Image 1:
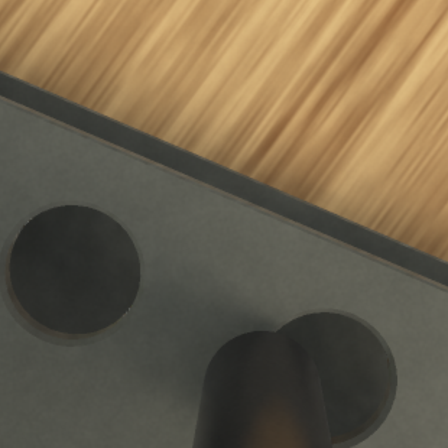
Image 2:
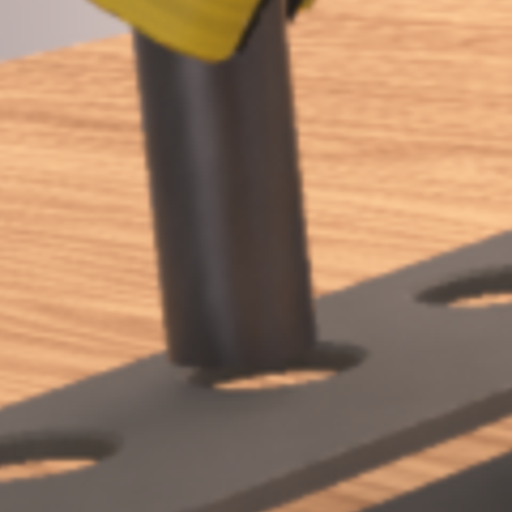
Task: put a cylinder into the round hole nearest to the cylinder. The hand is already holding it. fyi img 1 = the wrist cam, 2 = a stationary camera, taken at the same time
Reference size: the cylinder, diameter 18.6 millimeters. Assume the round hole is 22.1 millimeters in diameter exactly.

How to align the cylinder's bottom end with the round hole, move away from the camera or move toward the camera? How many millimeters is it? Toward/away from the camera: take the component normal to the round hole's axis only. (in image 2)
9.5 mm away
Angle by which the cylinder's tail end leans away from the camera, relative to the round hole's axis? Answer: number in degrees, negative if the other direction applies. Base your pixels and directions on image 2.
0
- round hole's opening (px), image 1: (324, 380)
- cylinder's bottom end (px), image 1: (262, 388)
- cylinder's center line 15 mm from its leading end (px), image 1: (262, 425)
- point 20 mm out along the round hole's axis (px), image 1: (333, 429)
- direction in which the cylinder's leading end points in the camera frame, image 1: [-0.01, -0.05, 1.00]
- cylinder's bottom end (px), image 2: (242, 350)
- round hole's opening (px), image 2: (272, 364)
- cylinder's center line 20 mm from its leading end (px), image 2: (225, 189)
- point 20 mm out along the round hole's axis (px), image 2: (257, 207)
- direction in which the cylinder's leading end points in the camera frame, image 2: [0.15, 0.94, 0.30]
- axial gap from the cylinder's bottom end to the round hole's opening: 4.4 mm
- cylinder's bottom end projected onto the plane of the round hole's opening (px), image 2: (245, 384)
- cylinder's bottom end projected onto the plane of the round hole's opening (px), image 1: (261, 379)
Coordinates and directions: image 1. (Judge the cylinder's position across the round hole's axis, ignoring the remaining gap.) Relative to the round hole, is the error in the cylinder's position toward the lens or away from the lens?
Toward the lens
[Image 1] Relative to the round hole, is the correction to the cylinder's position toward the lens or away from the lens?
Away from the lens
